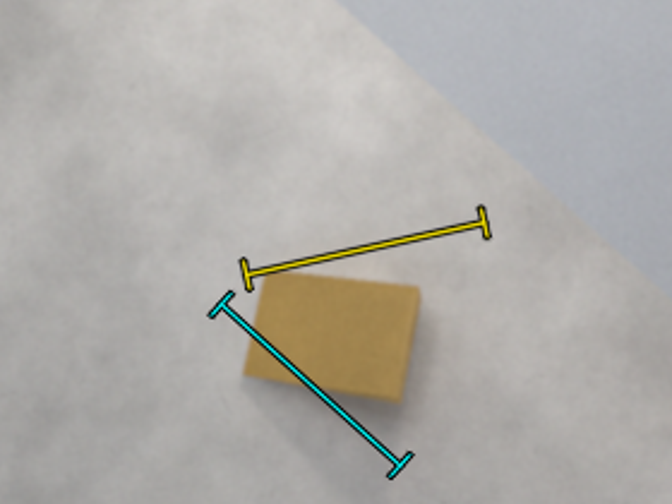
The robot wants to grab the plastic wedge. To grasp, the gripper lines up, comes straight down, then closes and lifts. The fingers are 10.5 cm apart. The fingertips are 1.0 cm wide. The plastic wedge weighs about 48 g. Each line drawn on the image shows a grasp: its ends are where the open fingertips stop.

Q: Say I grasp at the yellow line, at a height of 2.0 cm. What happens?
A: The fingers miss it, and close on air.
